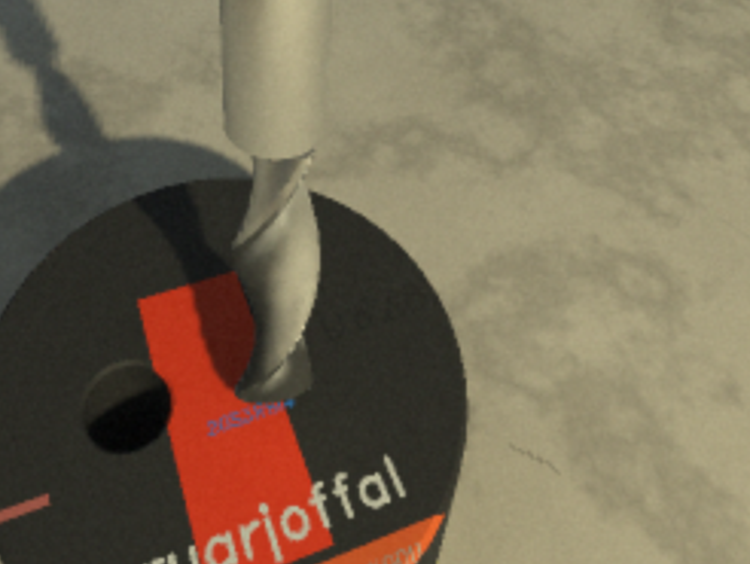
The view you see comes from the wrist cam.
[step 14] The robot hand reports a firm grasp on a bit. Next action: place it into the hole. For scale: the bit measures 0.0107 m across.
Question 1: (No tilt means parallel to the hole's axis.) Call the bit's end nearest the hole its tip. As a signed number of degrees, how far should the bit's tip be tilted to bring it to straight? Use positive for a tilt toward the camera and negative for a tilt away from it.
-3°
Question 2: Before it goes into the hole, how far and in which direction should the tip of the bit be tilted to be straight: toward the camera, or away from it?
3° away from the camera
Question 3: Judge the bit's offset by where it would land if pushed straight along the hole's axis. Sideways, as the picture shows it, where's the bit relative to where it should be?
Too far right
